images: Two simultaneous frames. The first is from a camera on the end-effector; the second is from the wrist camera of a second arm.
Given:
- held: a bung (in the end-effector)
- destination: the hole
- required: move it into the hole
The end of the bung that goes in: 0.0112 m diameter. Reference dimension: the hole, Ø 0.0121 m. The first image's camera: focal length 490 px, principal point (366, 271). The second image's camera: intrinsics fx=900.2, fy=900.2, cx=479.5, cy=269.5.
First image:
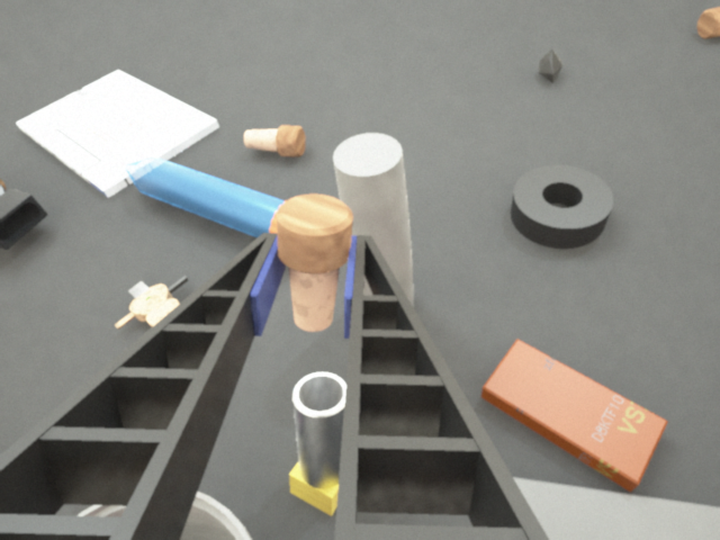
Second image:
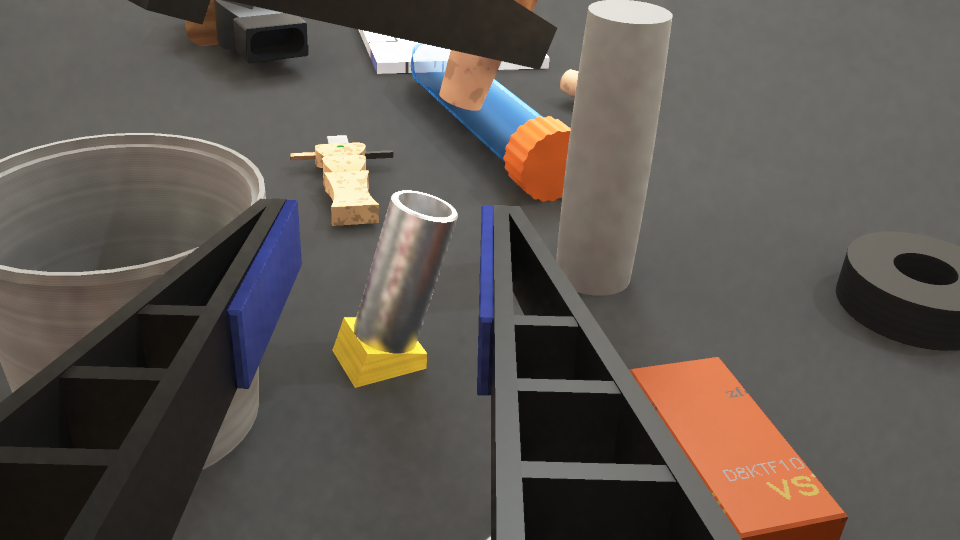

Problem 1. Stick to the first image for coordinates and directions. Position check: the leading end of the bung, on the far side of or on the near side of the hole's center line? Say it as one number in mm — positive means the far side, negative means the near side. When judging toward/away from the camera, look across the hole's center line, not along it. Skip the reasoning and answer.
4
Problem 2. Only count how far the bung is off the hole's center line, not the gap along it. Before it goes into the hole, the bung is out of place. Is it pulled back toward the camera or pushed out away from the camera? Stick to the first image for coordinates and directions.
Pushed out
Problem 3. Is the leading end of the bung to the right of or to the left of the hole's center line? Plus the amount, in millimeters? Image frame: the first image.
Left, 1 mm
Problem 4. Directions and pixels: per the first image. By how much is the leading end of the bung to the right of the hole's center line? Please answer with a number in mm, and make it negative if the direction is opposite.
-1
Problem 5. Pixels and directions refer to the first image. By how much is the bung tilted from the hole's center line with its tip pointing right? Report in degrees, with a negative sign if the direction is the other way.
-3
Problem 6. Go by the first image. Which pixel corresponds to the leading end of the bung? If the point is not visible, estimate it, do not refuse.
(313, 318)
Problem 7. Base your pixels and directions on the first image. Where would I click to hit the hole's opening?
(320, 392)
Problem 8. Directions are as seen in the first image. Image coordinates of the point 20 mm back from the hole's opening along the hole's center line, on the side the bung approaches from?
(318, 337)
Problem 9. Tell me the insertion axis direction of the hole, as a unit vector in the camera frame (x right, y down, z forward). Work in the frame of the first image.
[-0.02, 0.81, 0.59]
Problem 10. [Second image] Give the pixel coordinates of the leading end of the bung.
(460, 101)
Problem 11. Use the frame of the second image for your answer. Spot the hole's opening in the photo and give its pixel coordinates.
(425, 204)
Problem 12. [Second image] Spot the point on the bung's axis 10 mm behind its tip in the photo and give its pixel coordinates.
(475, 55)
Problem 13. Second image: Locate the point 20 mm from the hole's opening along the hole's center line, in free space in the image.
(452, 117)
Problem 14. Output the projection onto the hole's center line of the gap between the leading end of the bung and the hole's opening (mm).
23 mm
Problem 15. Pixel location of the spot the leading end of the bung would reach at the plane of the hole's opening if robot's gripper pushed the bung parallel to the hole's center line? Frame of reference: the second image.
(429, 199)
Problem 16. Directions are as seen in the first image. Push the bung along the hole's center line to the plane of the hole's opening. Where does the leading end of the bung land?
(316, 382)
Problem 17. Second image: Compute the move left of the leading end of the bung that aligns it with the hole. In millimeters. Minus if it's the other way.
1
